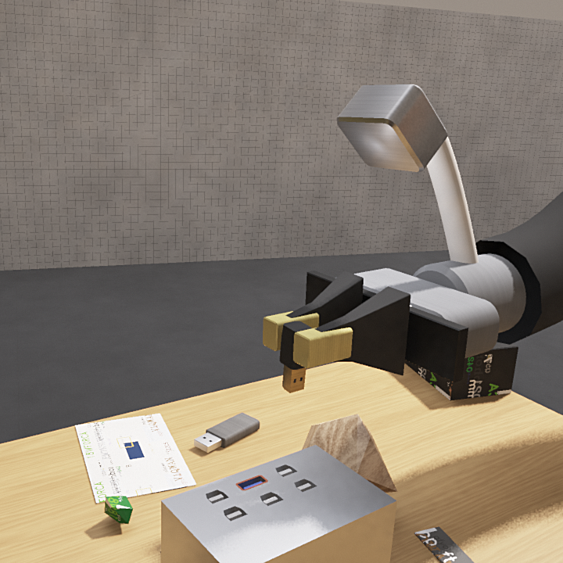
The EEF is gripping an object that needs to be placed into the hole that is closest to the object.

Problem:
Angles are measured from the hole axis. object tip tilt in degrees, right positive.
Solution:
-2
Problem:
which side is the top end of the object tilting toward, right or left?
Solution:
right
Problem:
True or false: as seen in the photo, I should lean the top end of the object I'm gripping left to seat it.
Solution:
True
